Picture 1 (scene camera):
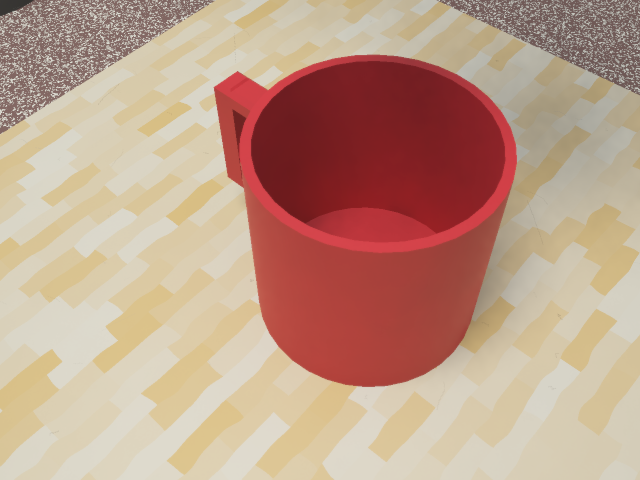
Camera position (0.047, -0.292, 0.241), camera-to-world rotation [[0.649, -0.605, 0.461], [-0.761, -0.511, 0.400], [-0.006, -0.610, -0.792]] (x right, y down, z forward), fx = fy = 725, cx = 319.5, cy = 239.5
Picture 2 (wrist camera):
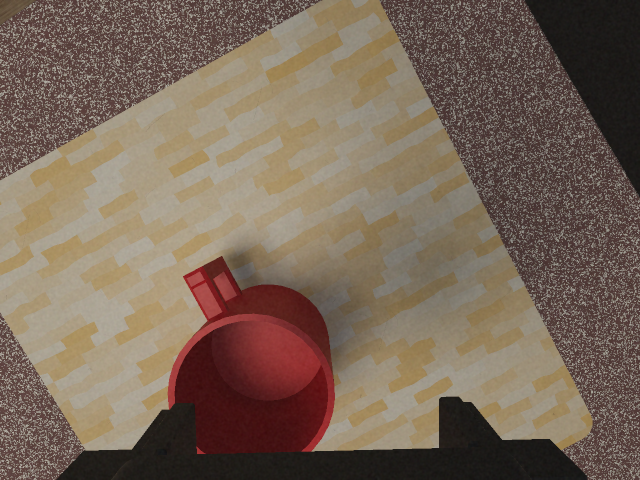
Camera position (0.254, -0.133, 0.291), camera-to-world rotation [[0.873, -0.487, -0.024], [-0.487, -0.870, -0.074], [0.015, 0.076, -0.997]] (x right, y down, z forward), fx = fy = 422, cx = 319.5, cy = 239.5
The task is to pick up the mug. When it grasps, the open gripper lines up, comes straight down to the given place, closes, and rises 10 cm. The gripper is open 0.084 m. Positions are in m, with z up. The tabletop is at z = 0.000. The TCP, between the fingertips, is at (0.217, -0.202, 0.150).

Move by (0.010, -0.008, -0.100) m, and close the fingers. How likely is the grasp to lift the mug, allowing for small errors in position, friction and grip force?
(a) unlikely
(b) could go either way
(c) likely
c

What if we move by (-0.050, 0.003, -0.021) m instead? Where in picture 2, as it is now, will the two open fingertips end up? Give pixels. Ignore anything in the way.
(98, 461) and (309, 456)

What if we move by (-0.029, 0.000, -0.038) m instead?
(164, 422) and (356, 417)

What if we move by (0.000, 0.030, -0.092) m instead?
(215, 302) and (365, 299)

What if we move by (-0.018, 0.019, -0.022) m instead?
(147, 388) and (359, 383)

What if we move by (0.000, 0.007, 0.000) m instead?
(185, 420) and (428, 414)

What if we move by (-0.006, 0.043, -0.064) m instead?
(177, 300) and (348, 296)
